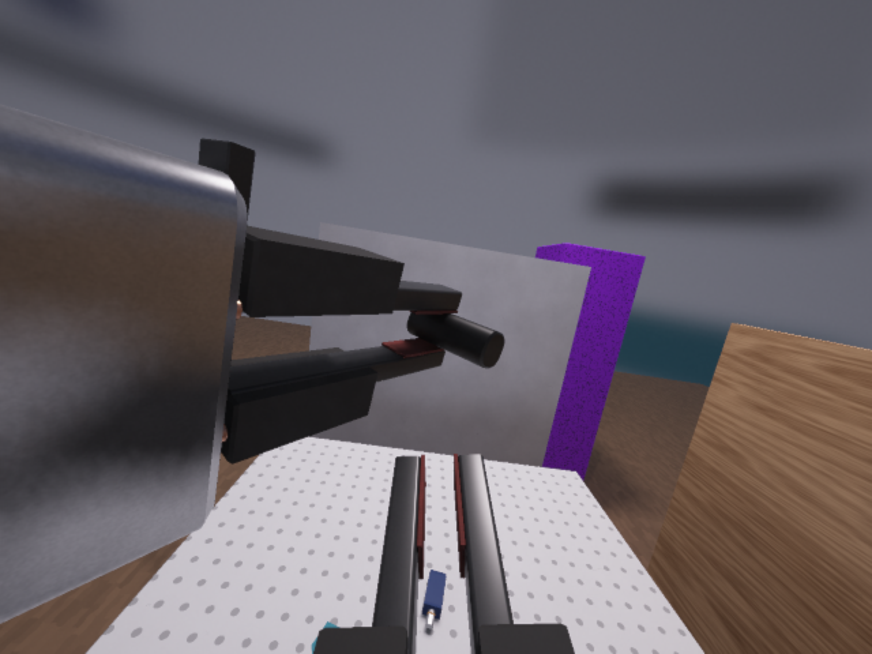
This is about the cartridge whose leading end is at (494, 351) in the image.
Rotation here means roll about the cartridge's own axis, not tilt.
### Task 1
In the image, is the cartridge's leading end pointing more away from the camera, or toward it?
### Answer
toward

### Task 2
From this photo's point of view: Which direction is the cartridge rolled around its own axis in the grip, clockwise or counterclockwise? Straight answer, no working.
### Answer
clockwise
